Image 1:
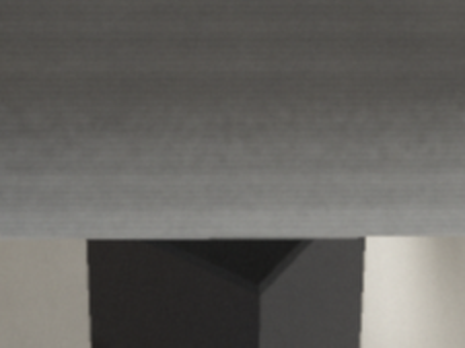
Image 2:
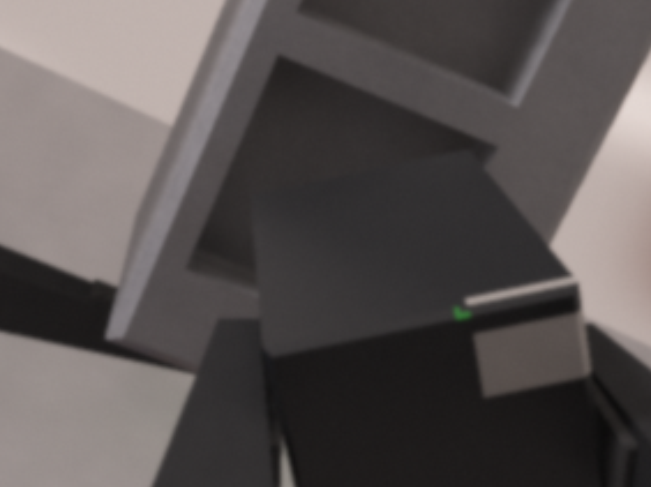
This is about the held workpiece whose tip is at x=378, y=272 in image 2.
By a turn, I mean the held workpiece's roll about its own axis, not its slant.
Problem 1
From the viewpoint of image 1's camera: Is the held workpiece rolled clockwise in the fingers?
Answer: Yes
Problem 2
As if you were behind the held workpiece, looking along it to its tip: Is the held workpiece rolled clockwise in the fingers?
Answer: No
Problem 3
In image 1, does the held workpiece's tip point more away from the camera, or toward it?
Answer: Toward
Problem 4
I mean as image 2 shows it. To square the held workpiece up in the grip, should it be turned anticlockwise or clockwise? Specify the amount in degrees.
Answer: Clockwise, 13°
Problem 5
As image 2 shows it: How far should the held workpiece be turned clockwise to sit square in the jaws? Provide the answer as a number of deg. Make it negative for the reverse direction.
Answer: 13
